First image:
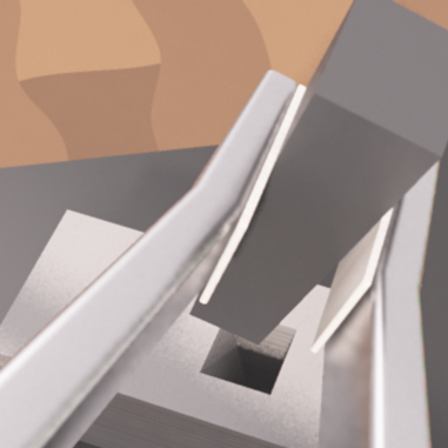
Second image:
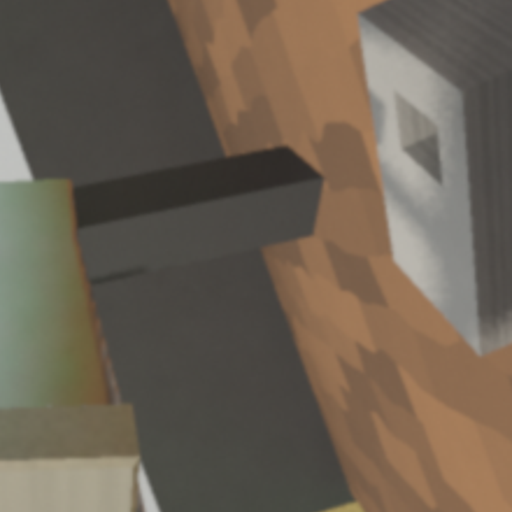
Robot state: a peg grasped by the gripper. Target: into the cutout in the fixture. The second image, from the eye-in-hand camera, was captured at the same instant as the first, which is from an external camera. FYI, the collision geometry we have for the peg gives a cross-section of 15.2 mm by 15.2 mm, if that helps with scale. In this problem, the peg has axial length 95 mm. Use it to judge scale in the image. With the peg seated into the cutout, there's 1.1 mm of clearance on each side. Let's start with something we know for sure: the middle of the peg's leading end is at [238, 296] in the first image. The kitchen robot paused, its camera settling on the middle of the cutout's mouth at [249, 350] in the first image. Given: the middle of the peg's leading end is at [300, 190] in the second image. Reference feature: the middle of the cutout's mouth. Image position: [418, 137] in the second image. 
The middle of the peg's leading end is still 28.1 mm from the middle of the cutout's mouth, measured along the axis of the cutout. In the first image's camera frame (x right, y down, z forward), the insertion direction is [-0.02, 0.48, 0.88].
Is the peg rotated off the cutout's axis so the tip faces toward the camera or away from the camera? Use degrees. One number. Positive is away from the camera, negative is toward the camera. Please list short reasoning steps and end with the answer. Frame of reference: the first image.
Tip at [238, 296]
50 mm back along its center line: [299, 211]
If it were straight, that would be at [205, 147]
The difference has a component of 70.1 px toward the camera
At about 5.34 px/mm, that's 70.1 / 5.34 = 13.1 mm
Its tail end leans asin(13.1 / 50) = 15° that way, so its tip points away from the camera
=> 15

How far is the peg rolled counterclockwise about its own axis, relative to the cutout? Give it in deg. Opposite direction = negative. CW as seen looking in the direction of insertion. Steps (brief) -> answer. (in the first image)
Across its tip, its midline runs from [203, 281] to [272, 312]
Matched to the cutout, that would run from [203, 281] to [272, 312]
So it's rolled about 0°
=> 0

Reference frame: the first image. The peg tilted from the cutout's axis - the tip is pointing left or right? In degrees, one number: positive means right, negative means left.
-14

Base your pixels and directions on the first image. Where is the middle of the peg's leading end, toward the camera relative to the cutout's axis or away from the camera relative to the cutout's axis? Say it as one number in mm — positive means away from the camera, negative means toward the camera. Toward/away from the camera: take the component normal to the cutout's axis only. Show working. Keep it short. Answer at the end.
The first image: tip at [238, 296], cutout at [249, 350]
The second image: tip at [300, 190], cutout at [418, 137]
Let g be the gap along the axis, d the offset away from the first image's camera, and s the offset to the right in the first image
s ≈ 0.3 mm
In the first image it looks 11.2 mm out along the axis: 0.42 g + 0.91 d = 11.2
In the second image it looks 26.1 mm out along the axis: 0.94 g + 0.35 d - 0.05 s = 26.1
Solving: g = 28.0 mm, d = -0.6 mm
=> -0.6

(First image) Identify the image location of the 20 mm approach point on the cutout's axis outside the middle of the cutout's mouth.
[240, 311]

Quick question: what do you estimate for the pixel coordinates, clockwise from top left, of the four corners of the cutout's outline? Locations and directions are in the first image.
[228, 308], [297, 329], [270, 395], [199, 372]

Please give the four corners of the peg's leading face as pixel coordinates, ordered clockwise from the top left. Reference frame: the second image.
[287, 144], [324, 177], [313, 235], [278, 201]

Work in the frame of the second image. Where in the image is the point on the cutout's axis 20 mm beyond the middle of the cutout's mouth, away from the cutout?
[333, 175]

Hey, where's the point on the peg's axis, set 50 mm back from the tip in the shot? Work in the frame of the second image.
[90, 234]

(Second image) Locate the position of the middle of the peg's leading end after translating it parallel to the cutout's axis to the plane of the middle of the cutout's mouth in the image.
[419, 136]

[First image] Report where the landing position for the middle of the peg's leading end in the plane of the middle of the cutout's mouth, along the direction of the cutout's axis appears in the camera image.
[250, 353]
